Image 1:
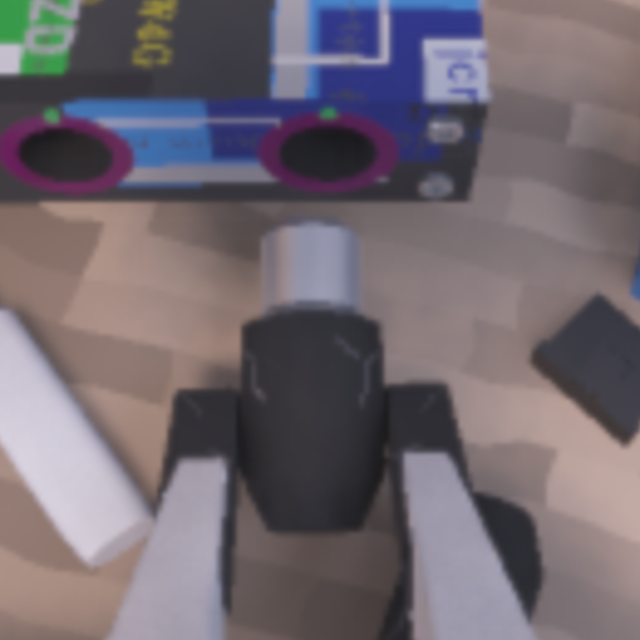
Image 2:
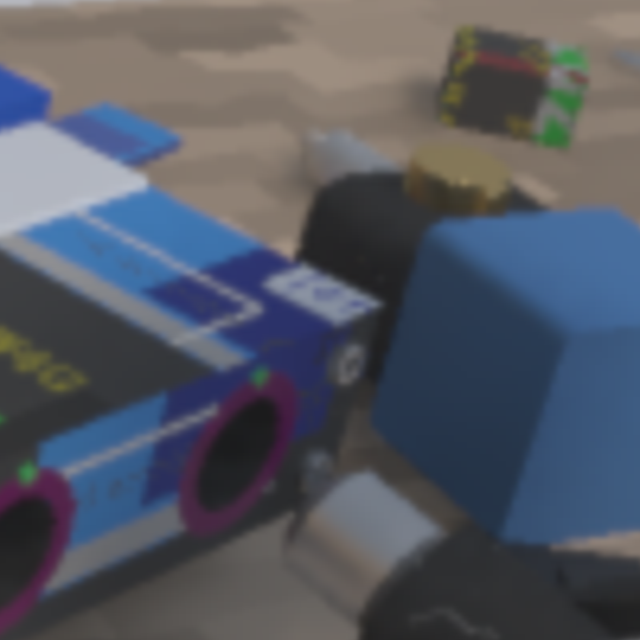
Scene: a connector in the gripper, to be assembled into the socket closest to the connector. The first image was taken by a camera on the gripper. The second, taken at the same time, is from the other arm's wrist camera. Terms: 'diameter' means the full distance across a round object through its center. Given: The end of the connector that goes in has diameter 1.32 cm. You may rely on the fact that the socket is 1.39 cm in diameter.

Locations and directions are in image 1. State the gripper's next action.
Tilt the connector's tail end 11.5° closer to the camera, pivoting on its tip. Move the connector 2.2 mm right. Then guide it straight in.
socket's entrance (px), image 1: (328,154)
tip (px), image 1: (311,227)
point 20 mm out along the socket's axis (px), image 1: (327,280)
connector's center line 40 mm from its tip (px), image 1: (313,529)
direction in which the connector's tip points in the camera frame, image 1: [-0.01, -0.97, 0.24]
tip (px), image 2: (315,510)
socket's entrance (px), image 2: (237,454)
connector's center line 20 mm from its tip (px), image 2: (462,633)
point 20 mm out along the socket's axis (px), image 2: (389,542)
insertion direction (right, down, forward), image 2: [-0.67, -0.47, 0.57]
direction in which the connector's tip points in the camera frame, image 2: [-0.64, -0.62, 0.45]
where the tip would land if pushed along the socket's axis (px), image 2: (225,458)
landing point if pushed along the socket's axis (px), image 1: (311,152)
